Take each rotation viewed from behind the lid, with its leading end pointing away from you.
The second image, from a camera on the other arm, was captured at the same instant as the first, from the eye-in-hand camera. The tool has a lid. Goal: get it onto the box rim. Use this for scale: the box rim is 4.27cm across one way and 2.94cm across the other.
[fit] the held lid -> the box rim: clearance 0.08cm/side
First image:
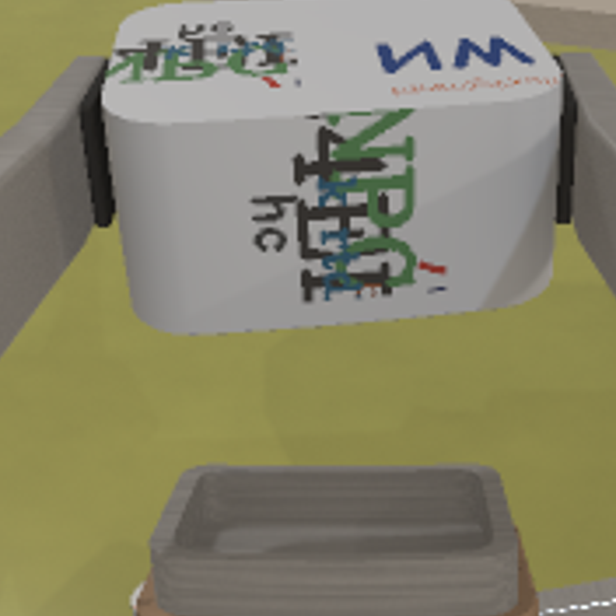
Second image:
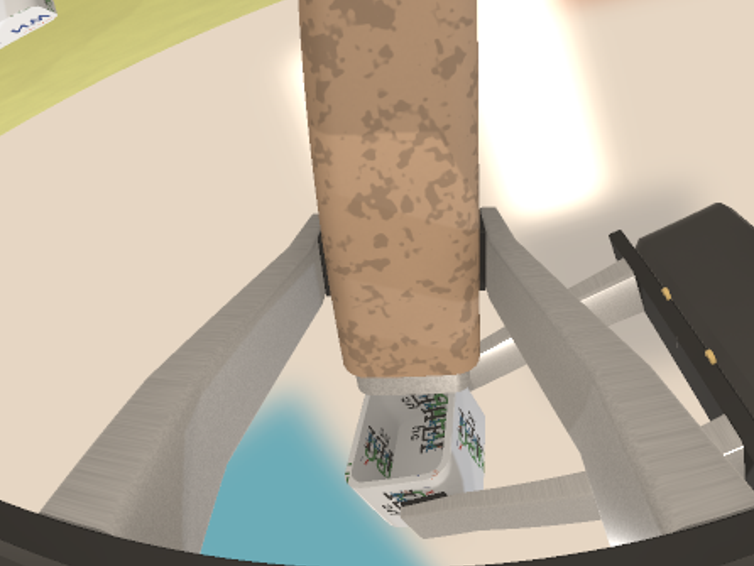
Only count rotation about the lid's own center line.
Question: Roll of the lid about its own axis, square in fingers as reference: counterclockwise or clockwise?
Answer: Counterclockwise
